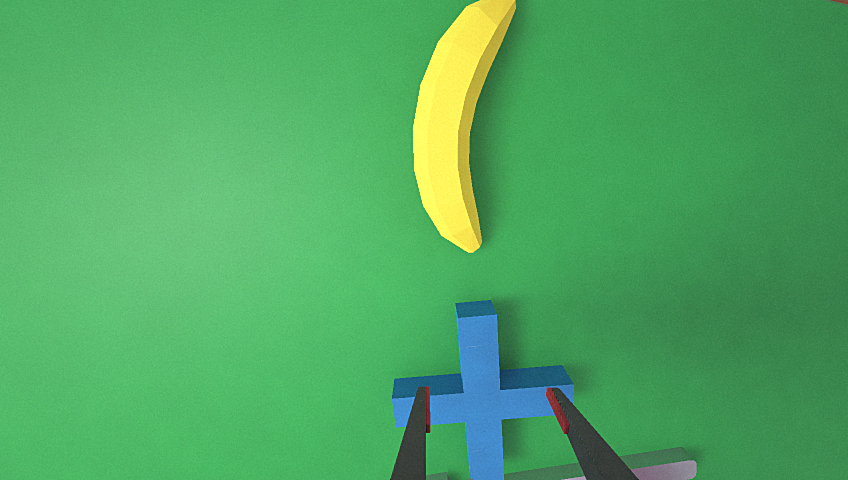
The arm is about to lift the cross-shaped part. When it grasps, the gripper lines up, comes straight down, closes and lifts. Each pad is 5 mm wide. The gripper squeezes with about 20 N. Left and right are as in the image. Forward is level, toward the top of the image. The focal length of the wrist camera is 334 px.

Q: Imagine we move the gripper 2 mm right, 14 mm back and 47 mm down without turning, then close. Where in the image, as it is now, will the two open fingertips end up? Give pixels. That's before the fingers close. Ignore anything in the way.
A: [431, 354] and [519, 354]

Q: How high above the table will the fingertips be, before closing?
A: 4 mm

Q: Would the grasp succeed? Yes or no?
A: Yes
